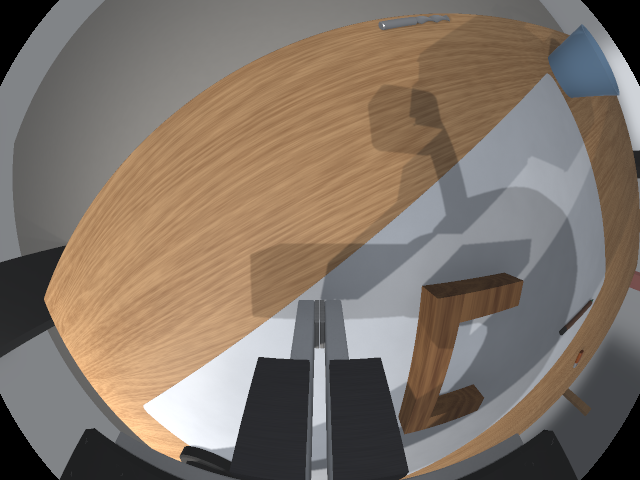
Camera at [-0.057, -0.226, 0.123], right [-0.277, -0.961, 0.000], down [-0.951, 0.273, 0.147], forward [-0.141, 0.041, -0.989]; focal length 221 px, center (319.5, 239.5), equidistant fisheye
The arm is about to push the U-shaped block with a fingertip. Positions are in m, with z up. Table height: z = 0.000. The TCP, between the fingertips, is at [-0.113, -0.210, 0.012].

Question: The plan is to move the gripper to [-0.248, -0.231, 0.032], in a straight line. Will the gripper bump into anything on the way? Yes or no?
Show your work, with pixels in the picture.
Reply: Path of the gripper's tip: [319, 313] to [391, 445]
Height above the table: 0.012 m to 0.032 m
Nothing is in the way.
Answer: No

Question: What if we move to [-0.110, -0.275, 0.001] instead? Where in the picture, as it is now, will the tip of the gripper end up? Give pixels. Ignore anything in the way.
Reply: [420, 271]

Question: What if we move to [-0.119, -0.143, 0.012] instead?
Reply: [222, 341]

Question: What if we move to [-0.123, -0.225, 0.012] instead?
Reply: [350, 321]
